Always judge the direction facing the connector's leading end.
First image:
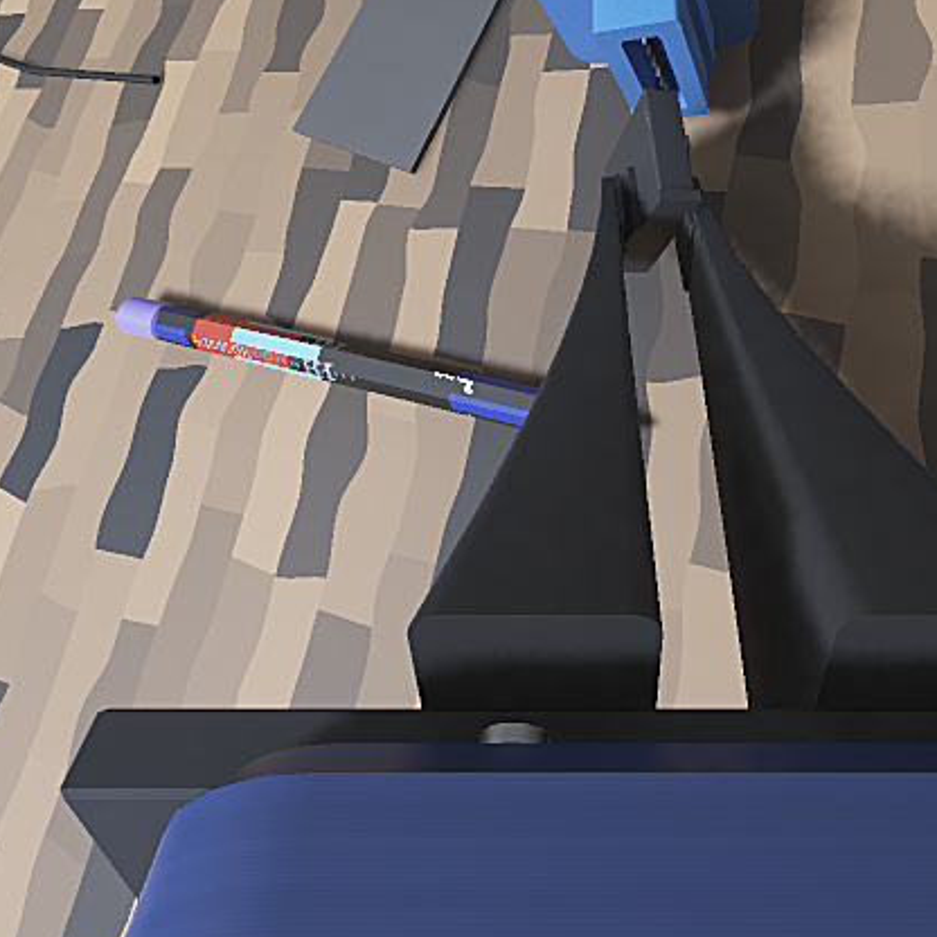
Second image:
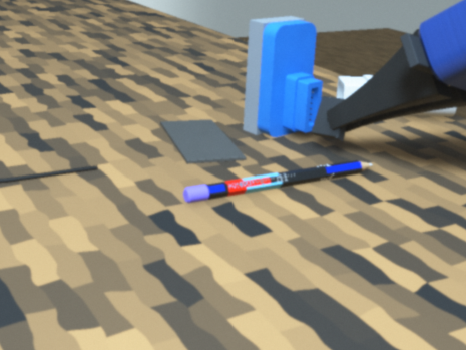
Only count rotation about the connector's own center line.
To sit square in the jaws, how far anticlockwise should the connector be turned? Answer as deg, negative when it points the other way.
-13
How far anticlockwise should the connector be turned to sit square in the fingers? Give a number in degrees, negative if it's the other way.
-13
